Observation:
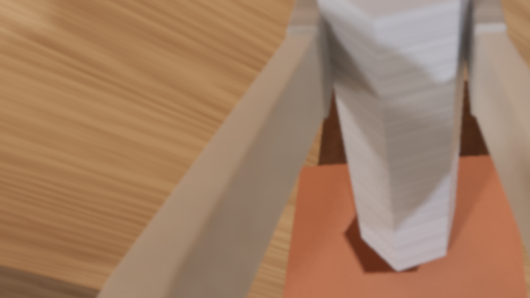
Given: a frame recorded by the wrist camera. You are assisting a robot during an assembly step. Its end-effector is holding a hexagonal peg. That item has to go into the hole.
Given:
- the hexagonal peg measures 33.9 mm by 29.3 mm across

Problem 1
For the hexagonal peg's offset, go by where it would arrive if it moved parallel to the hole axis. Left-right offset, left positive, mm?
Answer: -6.6 mm
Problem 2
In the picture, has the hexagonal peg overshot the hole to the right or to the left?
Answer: It has overshot to the right.
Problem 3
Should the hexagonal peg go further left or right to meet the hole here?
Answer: left
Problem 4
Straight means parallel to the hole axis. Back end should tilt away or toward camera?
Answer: away
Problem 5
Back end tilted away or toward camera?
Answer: toward
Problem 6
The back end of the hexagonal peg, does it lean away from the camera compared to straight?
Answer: No
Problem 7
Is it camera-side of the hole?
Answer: Yes.
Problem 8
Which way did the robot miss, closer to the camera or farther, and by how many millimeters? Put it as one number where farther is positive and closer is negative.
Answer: -2.1 mm
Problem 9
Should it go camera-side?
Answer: No.
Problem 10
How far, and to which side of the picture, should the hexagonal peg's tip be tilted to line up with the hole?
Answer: 4.0° to the right
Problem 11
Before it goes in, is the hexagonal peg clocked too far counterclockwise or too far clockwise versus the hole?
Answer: counterclockwise
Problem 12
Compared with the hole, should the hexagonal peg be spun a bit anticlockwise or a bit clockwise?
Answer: clockwise
